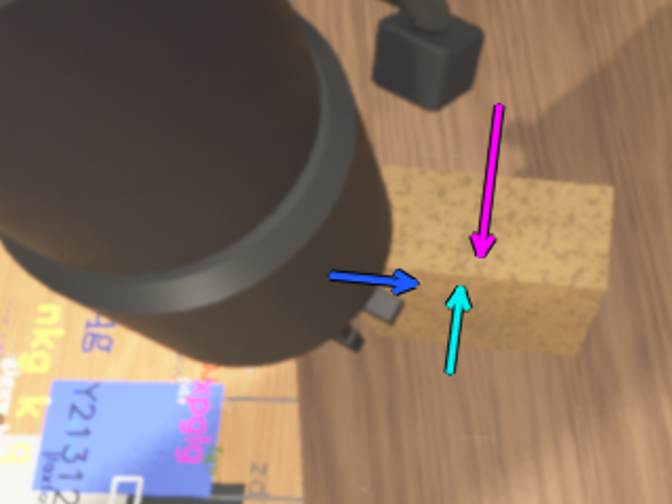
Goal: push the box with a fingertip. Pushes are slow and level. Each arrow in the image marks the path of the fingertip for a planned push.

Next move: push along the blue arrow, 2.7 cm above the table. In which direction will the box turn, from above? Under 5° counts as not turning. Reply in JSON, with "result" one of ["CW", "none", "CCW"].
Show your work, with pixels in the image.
The push goes from (332, 275) to (413, 283).
In the image, it goes mostly right.
The center of mass is at (476, 273). Projected to the push's height, it's at (478, 291).
The push's line passes through the center of mass.
Pushing right, through the center of mass, slides it with almost no turn.
Answer: {"result": "none"}
